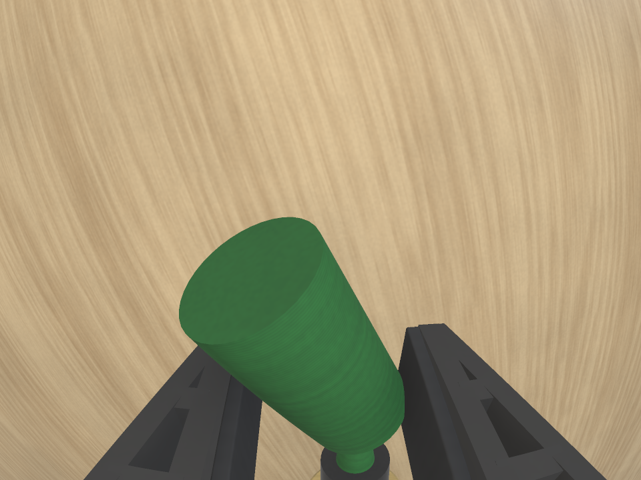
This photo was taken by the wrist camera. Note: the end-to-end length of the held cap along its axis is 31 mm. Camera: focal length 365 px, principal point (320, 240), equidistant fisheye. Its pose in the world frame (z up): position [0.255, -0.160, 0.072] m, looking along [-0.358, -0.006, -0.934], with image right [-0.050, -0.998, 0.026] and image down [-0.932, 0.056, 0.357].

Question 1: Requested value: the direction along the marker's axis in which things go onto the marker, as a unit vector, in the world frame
[-1.00, 0.00, 0.00]
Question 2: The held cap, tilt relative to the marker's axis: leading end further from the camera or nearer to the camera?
Further
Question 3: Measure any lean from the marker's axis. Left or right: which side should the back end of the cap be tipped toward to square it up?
Right
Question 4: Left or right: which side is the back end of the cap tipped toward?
Left
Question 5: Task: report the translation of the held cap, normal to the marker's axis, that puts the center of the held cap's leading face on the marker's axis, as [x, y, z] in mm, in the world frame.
[0.0, 0.0, -0.2]
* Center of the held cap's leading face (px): (356, 405)
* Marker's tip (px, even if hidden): (355, 425)
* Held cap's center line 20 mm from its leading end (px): (296, 336)
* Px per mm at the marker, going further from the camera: 4.5
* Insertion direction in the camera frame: [0.05, 0.93, 0.36]
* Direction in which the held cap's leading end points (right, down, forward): [0.41, 0.72, 0.56]
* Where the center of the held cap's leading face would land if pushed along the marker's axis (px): (356, 426)
